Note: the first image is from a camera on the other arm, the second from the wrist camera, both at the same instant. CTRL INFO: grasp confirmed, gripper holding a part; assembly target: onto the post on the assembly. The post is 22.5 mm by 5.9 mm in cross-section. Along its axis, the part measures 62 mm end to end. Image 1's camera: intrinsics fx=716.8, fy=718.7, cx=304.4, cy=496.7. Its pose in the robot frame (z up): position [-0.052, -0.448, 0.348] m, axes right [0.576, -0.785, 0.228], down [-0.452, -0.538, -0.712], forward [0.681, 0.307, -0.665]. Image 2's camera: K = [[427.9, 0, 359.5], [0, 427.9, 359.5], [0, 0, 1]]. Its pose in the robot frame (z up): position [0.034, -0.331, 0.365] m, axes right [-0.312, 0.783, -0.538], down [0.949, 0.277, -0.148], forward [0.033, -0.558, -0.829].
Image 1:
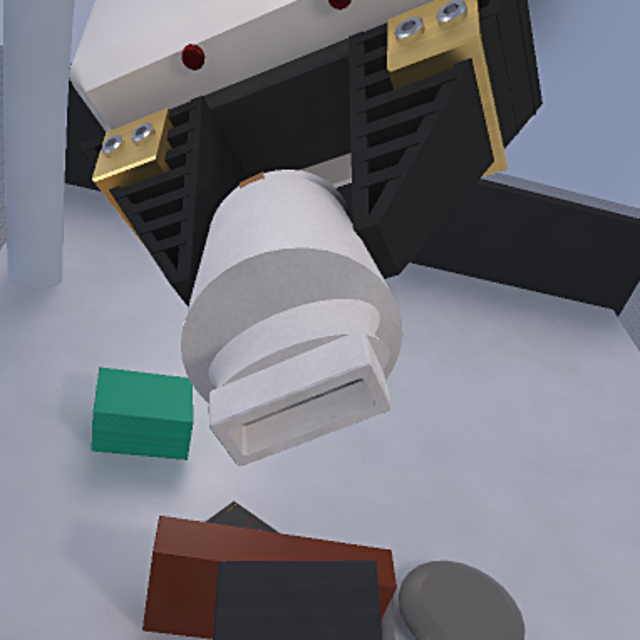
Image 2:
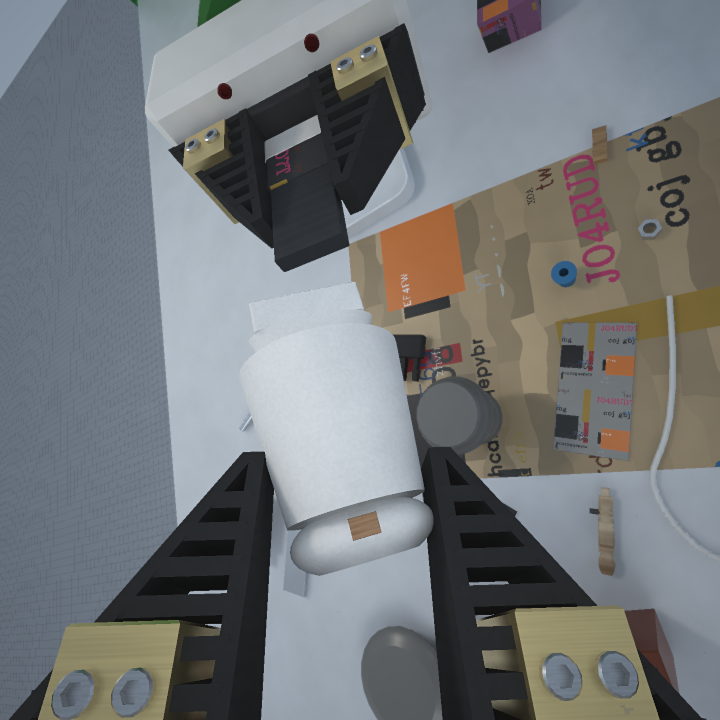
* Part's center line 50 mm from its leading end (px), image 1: [280, 253]
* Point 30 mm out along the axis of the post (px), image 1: [297, 414]
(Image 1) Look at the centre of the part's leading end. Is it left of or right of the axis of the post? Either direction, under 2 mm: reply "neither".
neither
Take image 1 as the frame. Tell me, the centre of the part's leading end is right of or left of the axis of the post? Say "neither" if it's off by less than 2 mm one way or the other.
neither
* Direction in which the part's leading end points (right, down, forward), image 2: [-0.26, -0.88, 0.40]
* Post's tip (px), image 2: [311, 253]
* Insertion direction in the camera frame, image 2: [-0.14, -0.86, 0.49]
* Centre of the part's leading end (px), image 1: [301, 418]
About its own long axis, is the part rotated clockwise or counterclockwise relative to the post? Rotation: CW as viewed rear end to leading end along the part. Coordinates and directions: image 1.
Clockwise
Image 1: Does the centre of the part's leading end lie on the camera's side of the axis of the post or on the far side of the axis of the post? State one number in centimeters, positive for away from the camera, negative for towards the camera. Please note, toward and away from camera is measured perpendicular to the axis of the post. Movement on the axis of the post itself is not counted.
-0.7
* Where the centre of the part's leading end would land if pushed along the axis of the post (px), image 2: [298, 238]
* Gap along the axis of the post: 2.3 cm
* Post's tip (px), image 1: [297, 571]
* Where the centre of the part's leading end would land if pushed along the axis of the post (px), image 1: [301, 545]
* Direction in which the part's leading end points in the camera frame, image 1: [0.08, 0.74, -0.67]
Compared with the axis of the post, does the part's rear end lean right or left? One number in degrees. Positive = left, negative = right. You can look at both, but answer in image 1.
4
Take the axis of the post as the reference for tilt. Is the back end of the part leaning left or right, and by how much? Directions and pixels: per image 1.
Left, 4°
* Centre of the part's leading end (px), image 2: [304, 302]
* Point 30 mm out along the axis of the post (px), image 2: [321, 337]
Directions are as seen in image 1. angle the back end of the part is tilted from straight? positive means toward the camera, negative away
-7°
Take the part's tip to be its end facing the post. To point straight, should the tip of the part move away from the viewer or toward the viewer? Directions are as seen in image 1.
away
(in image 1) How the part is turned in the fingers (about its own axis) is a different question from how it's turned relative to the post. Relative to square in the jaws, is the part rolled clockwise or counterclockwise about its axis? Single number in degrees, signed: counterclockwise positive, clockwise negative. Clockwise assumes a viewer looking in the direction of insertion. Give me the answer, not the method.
-1
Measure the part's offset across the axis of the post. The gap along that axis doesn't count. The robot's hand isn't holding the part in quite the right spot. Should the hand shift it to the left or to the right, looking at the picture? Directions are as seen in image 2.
It should shift it to the right.
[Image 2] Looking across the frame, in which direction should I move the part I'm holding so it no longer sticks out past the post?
To the right.
